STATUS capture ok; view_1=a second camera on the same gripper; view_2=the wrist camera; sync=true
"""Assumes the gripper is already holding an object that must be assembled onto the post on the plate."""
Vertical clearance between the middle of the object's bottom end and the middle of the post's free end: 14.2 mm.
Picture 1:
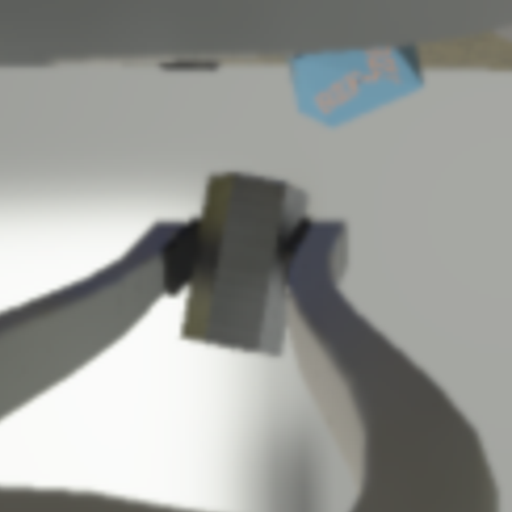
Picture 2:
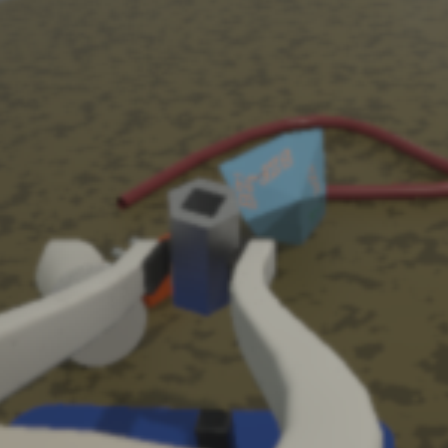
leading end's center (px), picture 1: (259,183)
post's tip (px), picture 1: (189,70)
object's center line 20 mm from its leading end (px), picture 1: (233,328)
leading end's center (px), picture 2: (202,291)
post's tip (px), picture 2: (212,418)
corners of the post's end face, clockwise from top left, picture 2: (201,408), (229,409), (224,428), (196,427)
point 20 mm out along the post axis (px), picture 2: (199,329)
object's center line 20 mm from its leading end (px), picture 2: (203,213)
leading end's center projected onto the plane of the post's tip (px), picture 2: (210,350)
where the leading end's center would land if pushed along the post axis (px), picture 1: (259,78)
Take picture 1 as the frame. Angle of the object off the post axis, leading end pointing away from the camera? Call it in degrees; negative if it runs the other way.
11
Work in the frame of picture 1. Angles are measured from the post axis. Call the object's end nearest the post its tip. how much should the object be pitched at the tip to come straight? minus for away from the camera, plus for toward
+11°
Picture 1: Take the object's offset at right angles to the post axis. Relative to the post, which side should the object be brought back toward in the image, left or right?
Left
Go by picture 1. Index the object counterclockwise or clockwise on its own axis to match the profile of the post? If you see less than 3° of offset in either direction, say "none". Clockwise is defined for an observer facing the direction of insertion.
counterclockwise
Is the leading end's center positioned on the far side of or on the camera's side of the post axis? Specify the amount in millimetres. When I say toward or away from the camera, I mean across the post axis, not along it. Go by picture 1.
far side, 20 mm
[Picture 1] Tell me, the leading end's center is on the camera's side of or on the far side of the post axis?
far side
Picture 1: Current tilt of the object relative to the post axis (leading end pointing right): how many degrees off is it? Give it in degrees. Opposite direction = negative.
11
